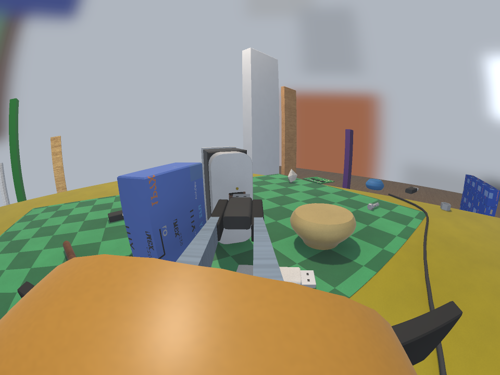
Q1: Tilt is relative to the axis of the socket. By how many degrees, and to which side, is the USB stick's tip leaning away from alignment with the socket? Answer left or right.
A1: 19 degrees, right
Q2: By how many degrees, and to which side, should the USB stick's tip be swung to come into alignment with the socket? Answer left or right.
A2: 19 degrees, left
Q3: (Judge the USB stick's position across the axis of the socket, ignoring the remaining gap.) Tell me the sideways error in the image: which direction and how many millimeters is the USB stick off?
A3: Right, 2.7 mm
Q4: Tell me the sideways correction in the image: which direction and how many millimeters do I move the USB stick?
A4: Left, 2.7 mm
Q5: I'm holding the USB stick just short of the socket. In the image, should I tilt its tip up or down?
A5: Down
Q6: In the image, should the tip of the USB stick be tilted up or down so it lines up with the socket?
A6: down
